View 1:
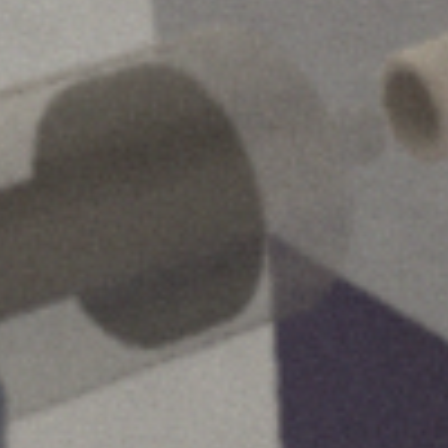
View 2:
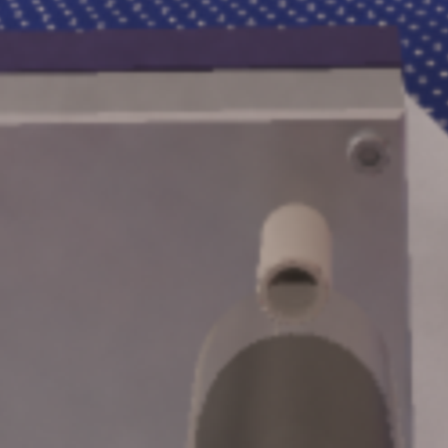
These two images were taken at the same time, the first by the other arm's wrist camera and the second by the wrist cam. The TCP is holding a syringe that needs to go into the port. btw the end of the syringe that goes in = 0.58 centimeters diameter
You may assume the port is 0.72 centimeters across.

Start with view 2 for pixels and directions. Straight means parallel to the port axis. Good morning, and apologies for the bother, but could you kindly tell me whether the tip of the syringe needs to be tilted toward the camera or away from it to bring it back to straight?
Toward
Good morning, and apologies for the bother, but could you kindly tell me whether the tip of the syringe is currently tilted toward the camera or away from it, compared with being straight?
Away
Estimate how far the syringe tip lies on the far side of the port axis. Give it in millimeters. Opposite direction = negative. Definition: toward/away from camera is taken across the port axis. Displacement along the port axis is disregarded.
0.1
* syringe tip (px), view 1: [366, 131]
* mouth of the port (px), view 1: [411, 110]
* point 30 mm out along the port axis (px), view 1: [112, 232]
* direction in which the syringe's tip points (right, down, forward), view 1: [0.66, -0.23, 0.72]
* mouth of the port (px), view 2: [293, 292]
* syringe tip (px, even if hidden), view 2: [294, 320]
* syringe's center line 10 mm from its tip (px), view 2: [294, 372]
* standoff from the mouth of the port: 5.1 mm
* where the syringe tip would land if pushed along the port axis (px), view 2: [295, 293]
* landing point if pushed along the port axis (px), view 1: [413, 112]
